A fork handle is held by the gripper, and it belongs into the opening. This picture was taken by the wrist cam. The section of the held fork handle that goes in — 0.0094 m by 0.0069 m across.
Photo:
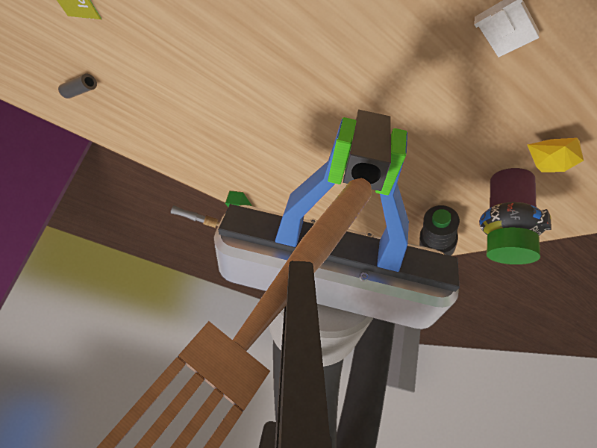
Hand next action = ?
Tilt the fork handle's rear end 20° right and 5° to the near side, pivoting on its leading end. Roll it 16° counterclockwise, as seen from its rear end. Shift the fork handle 2.0 mm to the near side. Then guide it straight in.

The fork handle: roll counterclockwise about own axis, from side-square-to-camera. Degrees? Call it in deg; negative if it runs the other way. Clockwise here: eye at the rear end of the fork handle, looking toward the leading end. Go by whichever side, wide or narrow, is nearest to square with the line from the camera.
1

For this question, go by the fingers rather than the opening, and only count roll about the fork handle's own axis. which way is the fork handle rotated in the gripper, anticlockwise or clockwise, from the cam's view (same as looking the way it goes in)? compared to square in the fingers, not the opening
clockwise

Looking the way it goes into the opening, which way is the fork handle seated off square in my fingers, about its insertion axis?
Clockwise

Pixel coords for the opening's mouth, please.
(365, 173)

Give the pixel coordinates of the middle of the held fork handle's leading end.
(364, 184)

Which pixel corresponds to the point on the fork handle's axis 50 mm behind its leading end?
(289, 280)

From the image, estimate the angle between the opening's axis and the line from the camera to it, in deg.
29°

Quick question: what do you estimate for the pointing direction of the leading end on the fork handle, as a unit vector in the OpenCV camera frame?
[0.52, -0.59, 0.61]

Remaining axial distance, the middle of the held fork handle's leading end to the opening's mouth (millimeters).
4.5 mm

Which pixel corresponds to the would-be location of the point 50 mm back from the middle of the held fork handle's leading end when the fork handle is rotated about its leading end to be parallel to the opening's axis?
(353, 287)

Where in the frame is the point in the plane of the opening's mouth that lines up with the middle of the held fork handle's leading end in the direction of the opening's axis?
(364, 178)
